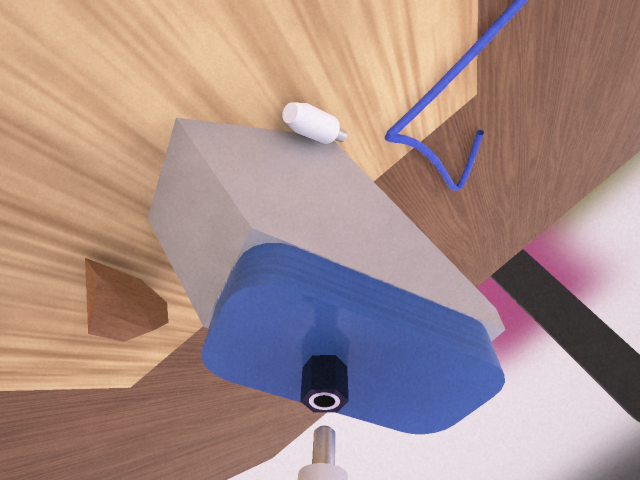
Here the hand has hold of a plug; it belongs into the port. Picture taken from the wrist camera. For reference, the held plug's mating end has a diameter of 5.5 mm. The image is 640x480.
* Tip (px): (324, 429)
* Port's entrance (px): (324, 401)
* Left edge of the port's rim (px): (313, 401)
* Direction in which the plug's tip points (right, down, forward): [0.04, -0.57, 0.82]
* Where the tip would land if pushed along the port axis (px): (325, 407)
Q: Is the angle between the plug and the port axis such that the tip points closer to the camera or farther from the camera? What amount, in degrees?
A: Farther, 2 degrees
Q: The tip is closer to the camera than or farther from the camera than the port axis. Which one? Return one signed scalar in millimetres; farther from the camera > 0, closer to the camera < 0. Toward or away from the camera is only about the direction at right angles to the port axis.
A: 3
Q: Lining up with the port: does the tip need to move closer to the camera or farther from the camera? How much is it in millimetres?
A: Closer, 3 mm
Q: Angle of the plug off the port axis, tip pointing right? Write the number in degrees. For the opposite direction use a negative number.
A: 1
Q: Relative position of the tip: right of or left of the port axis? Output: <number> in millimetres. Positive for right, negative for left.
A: 0
